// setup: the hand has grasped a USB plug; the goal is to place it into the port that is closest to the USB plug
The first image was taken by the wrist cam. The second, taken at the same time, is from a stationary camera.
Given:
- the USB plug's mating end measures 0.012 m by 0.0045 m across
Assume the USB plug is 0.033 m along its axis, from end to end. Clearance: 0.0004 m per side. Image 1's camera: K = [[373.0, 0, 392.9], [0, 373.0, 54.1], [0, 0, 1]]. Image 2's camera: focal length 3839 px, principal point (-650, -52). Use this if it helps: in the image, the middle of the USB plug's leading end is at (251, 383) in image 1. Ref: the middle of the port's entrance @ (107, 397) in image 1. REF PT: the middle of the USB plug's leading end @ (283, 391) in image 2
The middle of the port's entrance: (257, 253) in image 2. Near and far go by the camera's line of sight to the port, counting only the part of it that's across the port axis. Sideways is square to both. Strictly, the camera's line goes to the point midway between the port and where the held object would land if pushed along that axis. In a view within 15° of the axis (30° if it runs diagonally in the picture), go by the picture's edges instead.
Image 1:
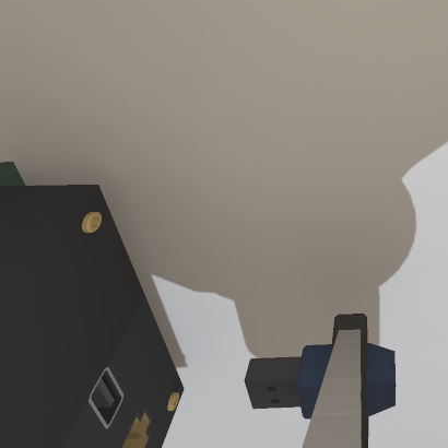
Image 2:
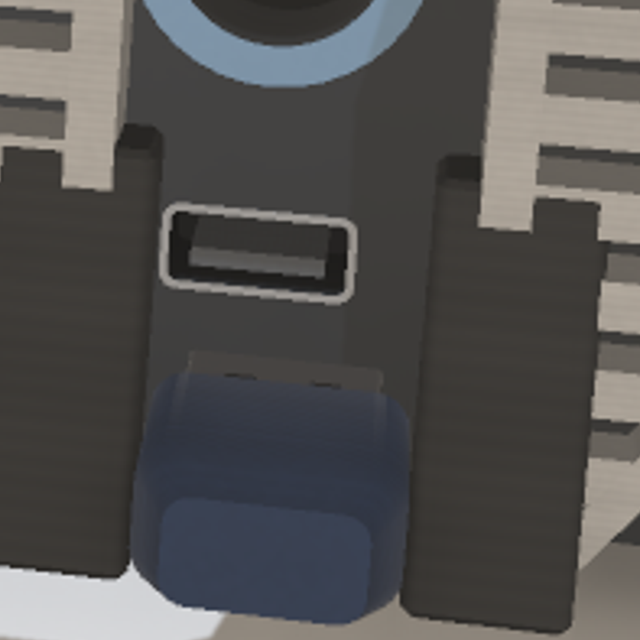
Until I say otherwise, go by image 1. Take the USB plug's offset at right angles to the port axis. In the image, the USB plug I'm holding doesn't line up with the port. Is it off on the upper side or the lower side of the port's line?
upper

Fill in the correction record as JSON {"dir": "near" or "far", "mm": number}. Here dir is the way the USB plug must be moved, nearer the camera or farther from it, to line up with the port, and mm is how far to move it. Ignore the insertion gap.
{"dir": "far", "mm": 2.9}

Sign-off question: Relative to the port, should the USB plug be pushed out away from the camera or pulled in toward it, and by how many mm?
Out away from the camera, 2.9 mm

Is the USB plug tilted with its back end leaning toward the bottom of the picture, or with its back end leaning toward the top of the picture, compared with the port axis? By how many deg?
0°

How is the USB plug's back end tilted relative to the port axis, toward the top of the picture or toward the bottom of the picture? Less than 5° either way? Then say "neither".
neither
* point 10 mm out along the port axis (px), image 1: (151, 396)
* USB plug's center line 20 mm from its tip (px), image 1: (337, 380)
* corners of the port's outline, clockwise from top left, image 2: (171, 209), (350, 226), (344, 296), (166, 279)
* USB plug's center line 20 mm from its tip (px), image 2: (272, 488)
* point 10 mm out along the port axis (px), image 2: (250, 289)
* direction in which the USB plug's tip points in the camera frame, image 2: [0.26, -0.18, 0.95]
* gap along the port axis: 33.3 mm
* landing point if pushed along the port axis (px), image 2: (303, 260)
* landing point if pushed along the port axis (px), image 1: (103, 389)

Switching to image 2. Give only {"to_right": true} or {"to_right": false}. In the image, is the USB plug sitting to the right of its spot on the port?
{"to_right": true}

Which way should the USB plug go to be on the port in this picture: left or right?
left
